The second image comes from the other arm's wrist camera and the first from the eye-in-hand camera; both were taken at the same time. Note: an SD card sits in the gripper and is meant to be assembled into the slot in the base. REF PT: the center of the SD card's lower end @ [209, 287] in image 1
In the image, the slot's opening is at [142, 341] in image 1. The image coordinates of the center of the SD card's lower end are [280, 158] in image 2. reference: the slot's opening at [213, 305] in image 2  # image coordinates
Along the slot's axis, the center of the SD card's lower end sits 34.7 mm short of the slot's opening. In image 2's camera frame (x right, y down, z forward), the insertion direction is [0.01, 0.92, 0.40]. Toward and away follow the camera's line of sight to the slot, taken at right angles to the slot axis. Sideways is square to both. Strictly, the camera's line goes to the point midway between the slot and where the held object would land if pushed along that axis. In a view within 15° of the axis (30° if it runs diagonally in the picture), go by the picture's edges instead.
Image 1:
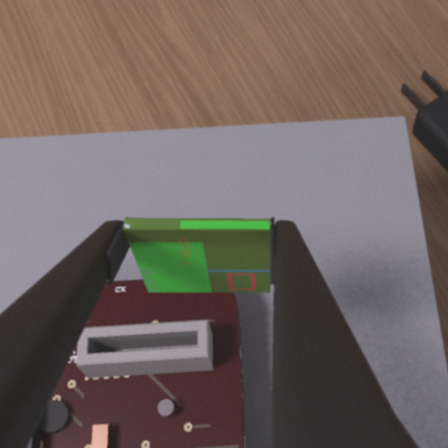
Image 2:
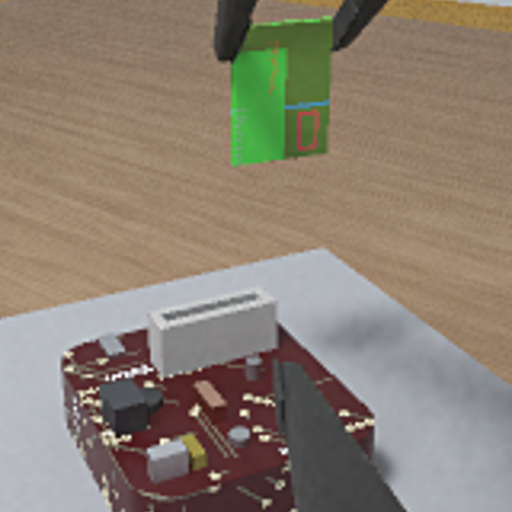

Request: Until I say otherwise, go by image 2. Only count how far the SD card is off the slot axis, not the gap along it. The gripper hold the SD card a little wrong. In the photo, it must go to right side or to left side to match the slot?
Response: Left side

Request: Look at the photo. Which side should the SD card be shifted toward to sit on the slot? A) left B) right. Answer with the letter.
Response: A

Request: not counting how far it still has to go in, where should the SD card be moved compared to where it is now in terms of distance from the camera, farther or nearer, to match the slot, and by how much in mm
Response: nearer, 9 mm

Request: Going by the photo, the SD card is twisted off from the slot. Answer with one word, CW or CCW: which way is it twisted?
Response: CW

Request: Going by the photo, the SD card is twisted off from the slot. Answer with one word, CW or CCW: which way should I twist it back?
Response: CCW

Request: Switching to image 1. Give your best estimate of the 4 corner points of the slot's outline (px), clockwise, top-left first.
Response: [88, 337], [197, 330], [197, 346], [87, 353]

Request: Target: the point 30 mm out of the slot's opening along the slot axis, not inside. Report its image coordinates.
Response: [121, 302]

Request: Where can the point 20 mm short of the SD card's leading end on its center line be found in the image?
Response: [202, 250]

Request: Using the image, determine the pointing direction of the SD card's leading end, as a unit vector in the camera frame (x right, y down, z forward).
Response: [-0.01, 0.53, 0.85]

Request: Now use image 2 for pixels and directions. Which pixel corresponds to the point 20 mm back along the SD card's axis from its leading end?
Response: [281, 75]

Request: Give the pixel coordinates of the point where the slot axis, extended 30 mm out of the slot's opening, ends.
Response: [210, 190]

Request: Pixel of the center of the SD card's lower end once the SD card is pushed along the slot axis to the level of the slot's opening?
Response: [278, 289]

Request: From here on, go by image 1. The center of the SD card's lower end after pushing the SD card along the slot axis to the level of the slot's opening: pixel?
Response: [220, 334]
